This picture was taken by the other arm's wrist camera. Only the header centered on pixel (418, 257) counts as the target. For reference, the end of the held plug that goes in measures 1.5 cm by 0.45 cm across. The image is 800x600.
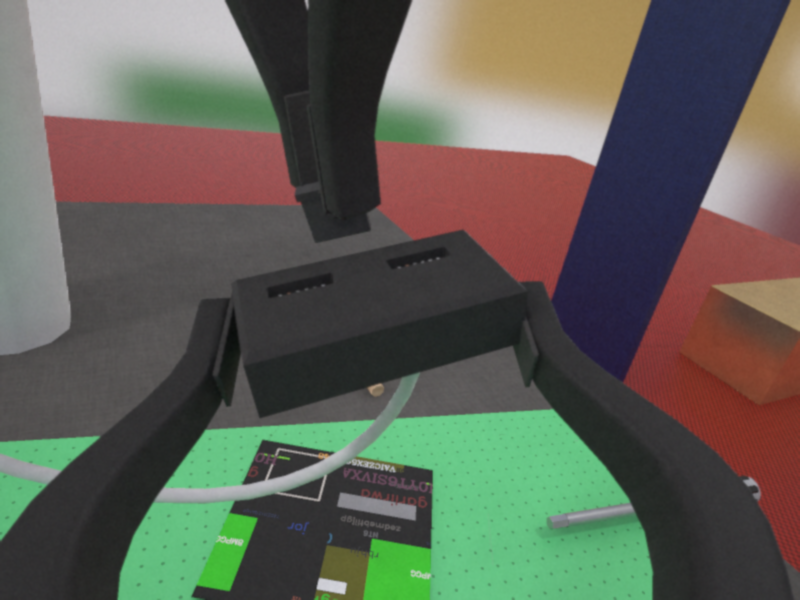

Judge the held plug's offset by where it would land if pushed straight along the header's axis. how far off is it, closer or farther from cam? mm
farther, 14 mm
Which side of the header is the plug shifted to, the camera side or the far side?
The far side, 14 mm.
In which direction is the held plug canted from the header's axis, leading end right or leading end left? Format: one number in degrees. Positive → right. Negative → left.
8
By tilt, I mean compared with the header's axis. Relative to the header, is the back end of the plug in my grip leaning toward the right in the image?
No
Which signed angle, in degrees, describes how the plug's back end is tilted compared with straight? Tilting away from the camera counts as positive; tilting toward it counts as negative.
-2°
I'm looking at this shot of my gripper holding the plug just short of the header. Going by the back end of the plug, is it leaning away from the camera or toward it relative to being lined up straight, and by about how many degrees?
Toward the camera, 2°
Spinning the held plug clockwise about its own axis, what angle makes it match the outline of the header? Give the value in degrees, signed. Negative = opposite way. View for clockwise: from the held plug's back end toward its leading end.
-15
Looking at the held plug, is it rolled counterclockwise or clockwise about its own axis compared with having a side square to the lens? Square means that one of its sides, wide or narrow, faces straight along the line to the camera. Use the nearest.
Clockwise
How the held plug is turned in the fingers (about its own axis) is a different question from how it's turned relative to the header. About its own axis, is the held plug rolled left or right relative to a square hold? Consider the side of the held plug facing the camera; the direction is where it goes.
Left
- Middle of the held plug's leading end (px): (343, 233)
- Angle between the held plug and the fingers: 9°
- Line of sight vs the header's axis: 60°
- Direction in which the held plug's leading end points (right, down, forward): [0.21, 0.78, 0.58]
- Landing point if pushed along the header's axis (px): (343, 237)
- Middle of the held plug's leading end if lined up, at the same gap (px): (418, 253)
